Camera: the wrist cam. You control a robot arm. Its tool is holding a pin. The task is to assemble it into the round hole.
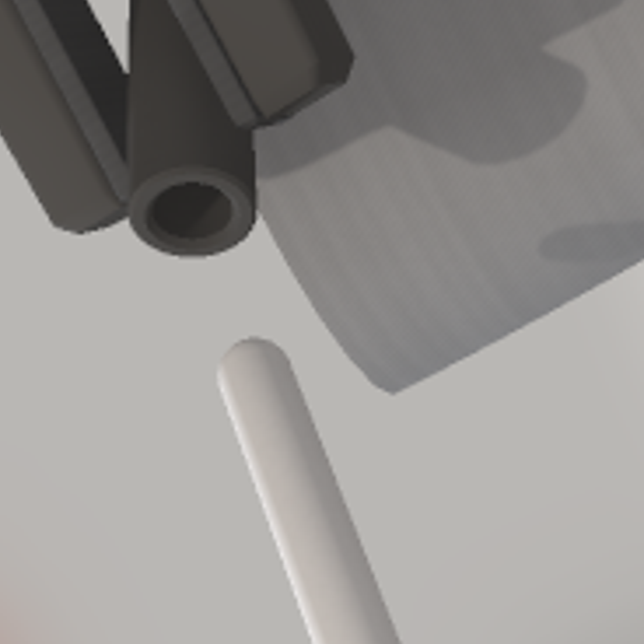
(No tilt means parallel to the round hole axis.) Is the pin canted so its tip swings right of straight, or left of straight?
Left

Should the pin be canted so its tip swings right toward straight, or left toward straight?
Right

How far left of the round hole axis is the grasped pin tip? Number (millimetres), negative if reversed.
-4

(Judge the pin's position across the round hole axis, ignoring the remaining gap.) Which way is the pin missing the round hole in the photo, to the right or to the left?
It's missing it to the right.

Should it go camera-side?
Yes.

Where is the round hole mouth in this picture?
(192, 216)

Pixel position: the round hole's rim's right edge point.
(233, 215)

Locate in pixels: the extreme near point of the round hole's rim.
(191, 187)

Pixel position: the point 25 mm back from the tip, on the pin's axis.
(334, 586)

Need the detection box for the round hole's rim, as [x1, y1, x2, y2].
[152, 187, 233, 244]

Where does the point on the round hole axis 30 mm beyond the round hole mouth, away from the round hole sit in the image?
(199, 524)

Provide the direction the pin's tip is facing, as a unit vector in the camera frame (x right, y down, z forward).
[-0.32, -0.70, 0.64]

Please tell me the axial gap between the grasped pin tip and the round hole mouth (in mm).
2 mm

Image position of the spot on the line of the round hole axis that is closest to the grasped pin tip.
(193, 237)

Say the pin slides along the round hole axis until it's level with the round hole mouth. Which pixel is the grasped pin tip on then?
(244, 328)

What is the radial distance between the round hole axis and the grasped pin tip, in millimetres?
14 mm
